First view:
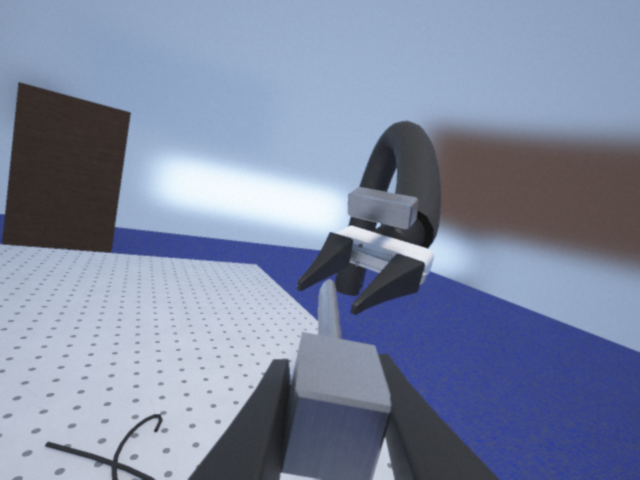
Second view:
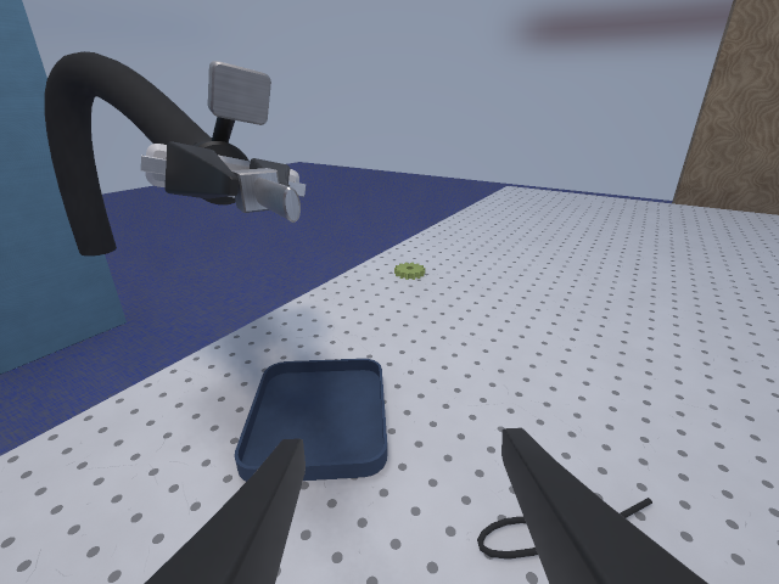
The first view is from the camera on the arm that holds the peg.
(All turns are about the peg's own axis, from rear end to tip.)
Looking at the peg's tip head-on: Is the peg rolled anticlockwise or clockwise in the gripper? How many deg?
15 deg anticlockwise
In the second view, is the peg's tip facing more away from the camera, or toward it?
toward
